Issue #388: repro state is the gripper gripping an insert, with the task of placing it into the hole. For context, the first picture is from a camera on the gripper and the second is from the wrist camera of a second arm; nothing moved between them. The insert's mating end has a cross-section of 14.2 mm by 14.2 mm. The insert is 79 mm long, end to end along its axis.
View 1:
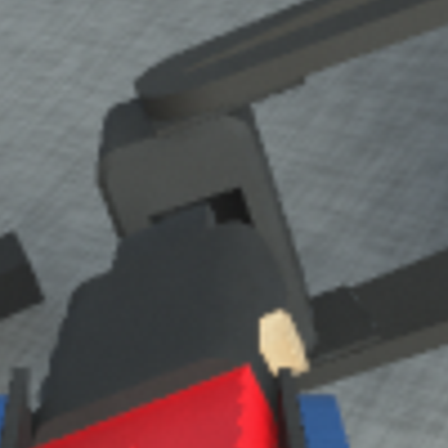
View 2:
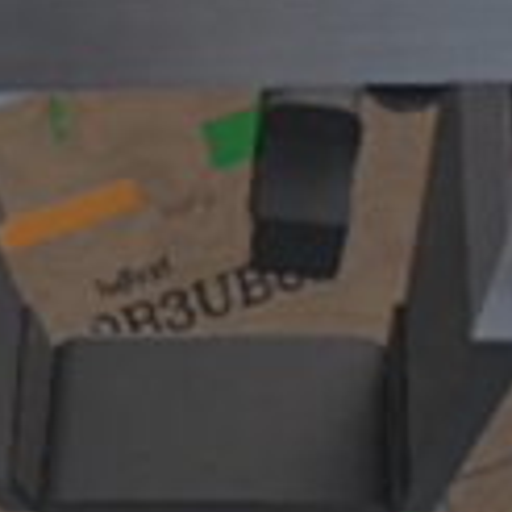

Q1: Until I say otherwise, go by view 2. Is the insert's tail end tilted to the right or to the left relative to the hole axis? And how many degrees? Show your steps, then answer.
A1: Tip at (297,251)
30 mm back along its center line: (307,105)
If it were straight, that would be at (297,99)
The difference has a component of 10.4 px to the right
At about 6.15 px/mm, that's 10.4 / 6.15 = 1.7 mm
Its tail end leans asin(1.7 / 30) = 3° that way, so its tip points to the left
So: 3° right

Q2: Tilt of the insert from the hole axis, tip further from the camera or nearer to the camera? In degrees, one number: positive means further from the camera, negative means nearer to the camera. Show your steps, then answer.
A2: Tip at (297,251)
30 mm back along its center line: (307,105)
If it were straight, that would be at (297,99)
The difference has a component of 5.8 px further from the camera
At about 4.26 px/mm, that's 5.8 / 4.26 = 1.4 mm
Its tail end leans asin(1.4 / 30) = 3° that way, so its tip points nearer to the camera
So: -3

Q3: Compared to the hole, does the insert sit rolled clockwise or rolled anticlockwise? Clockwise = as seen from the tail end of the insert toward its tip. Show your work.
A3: Across its tip, its midline runs from (253,246) to (341,255)
Matched to the hole, that would run from (252,249) to (341,252)
So it's rolled about 7° anticlockwise
So: Anticlockwise

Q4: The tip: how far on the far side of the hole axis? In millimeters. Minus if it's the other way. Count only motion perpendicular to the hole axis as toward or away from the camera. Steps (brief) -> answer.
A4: View 2: tip at (297,251), hole at (244,369)
View 1: tip at (183,261), hole at (209,244)
Let g be the gap along the axis, d the offset away from view 2's camera, and s the offset to the right in view 2
s ≈ 7.5 mm
In view 2 it looks 18.0 mm out along the axis: 0.87 g - 0.5 d + 0.01 s = 18.0
In view 1 it looks -3.9 mm across the axis (right is positive): -0.96 d - 0.29 s = -3.9
Solving: g = 21.6 mm, d = 1.8 mm
So: 1.8

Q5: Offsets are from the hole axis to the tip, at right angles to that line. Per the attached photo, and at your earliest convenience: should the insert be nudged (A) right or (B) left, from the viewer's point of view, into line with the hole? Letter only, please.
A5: B
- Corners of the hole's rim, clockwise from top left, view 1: (148,215), (240,186), (268,271), (178,299)
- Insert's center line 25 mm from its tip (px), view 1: (172,330)
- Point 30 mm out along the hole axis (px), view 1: (212,325)
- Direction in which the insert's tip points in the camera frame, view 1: [0.08, -0.47, 0.88]
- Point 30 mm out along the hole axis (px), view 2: (248,199)
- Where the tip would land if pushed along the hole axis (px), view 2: (296,375)
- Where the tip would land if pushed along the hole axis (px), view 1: (183,206)
